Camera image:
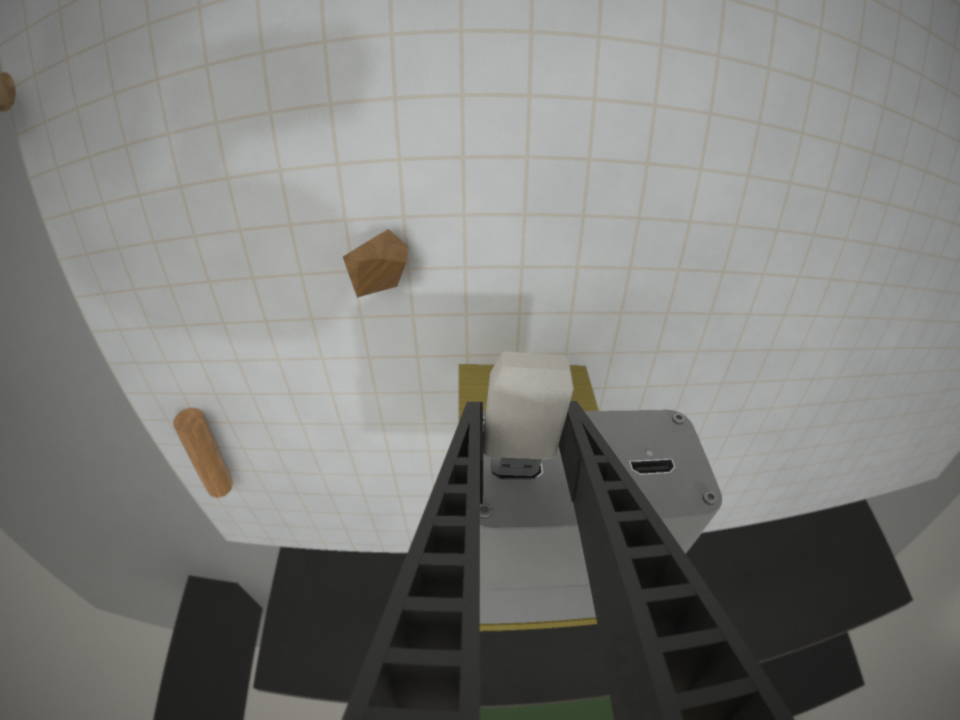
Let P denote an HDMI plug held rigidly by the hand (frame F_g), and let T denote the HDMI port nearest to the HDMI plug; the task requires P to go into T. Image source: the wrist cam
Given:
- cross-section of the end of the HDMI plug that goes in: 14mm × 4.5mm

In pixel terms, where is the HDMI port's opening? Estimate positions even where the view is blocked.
[517, 471]
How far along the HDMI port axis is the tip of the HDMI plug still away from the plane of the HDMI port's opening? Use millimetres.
1.5 mm
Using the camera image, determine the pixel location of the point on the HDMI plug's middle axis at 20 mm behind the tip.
[524, 419]
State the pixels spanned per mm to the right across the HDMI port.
3.4
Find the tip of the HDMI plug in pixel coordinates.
[514, 470]
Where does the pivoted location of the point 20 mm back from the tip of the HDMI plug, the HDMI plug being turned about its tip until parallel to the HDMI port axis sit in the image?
[521, 423]
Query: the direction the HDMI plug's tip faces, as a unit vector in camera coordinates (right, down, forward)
[-0.08, 0.81, 0.57]
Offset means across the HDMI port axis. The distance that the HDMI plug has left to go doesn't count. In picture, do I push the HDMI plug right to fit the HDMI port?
Yes
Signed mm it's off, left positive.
0.9 mm
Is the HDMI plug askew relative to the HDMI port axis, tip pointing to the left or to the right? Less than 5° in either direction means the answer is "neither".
neither
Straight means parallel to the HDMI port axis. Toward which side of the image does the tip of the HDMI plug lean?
Left
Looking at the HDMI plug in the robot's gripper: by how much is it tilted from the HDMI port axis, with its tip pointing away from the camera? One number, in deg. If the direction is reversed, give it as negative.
-5
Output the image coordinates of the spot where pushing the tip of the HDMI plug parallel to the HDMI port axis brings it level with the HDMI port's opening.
[513, 473]
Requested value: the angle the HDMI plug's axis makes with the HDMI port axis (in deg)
5°
